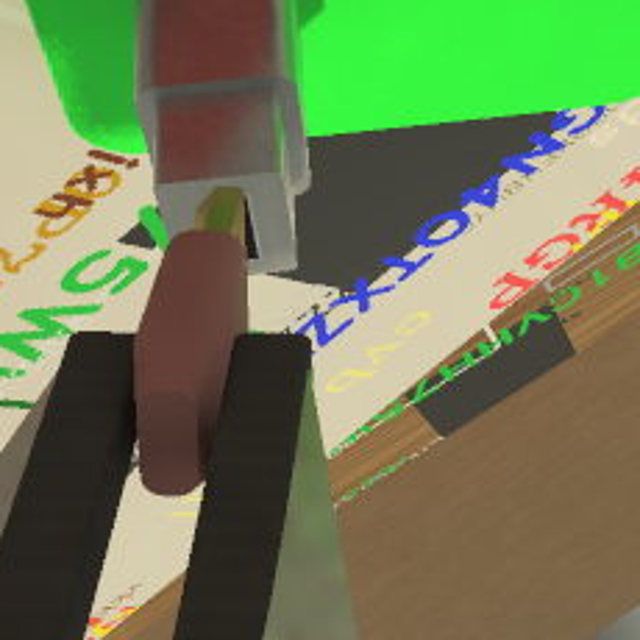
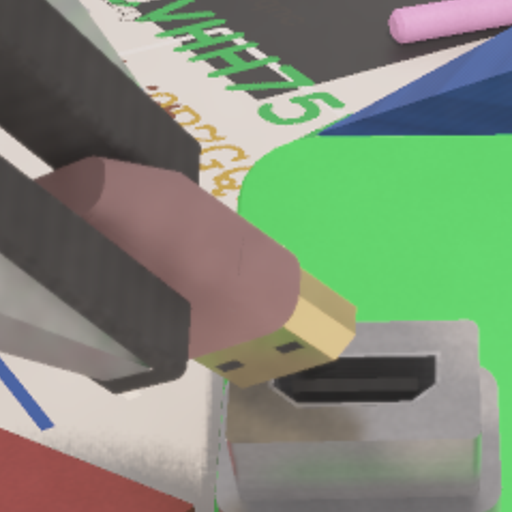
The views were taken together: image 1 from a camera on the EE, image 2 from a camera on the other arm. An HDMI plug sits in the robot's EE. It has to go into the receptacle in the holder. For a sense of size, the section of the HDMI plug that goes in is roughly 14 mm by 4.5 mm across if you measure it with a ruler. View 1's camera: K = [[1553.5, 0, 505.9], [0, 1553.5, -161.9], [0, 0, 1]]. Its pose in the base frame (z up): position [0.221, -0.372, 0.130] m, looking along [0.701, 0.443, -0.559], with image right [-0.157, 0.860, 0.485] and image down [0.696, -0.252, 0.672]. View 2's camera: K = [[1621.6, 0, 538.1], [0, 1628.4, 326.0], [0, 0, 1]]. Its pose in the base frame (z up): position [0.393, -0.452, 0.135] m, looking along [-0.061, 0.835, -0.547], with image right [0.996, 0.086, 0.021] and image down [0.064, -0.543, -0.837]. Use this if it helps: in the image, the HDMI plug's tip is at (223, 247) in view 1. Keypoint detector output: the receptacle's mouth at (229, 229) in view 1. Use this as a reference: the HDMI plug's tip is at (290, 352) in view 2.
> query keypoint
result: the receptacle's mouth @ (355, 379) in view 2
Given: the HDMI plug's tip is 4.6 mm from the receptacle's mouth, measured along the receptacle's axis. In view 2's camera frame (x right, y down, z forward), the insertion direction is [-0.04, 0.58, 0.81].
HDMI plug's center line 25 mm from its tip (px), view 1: (177, 411)
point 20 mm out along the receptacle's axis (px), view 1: (233, 419)
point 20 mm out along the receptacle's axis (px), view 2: (342, 238)
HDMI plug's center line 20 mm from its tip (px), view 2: (134, 253)
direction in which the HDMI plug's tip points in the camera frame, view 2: [0.48, 0.39, 0.79]
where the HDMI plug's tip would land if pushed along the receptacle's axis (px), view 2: (294, 381)
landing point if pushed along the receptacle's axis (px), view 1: (222, 205)

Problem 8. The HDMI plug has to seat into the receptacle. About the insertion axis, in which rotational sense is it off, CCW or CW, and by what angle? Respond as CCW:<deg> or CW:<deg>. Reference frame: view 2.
CW:2.0

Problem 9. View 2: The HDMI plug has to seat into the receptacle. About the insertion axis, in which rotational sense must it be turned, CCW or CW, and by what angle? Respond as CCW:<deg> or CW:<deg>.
CCW:2.0

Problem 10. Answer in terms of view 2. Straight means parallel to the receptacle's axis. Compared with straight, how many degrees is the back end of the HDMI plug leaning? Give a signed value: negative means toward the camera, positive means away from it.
-3.5°

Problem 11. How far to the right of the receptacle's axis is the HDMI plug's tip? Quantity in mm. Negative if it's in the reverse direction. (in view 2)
-5

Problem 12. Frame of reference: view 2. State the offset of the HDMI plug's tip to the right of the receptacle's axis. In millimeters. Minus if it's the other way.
-5

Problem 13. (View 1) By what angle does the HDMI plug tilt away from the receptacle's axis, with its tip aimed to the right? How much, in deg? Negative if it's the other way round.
9.5
